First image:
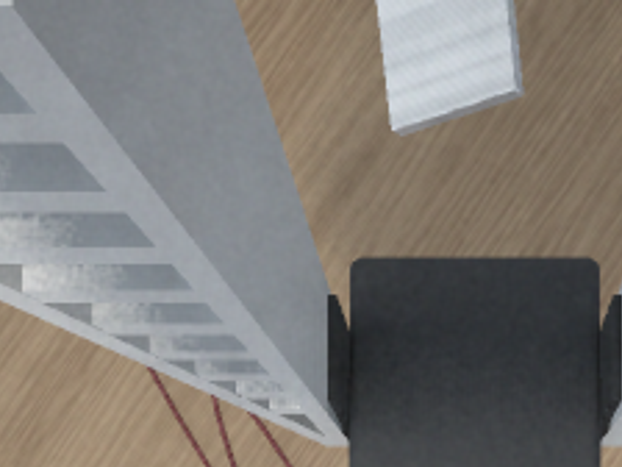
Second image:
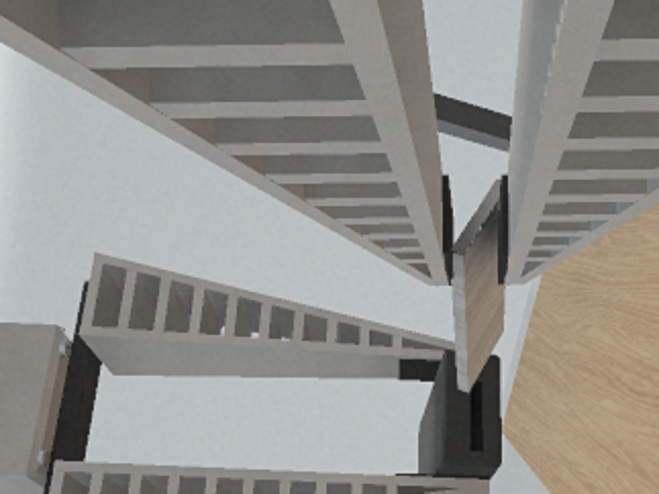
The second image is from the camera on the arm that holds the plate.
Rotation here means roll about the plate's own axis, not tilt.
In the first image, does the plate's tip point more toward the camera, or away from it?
toward

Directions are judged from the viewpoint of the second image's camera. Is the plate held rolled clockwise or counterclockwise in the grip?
clockwise

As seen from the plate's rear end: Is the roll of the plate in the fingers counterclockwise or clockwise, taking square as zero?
clockwise

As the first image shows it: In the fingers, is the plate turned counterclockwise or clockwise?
counterclockwise

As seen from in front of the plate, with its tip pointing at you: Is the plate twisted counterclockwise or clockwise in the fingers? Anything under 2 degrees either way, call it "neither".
counterclockwise
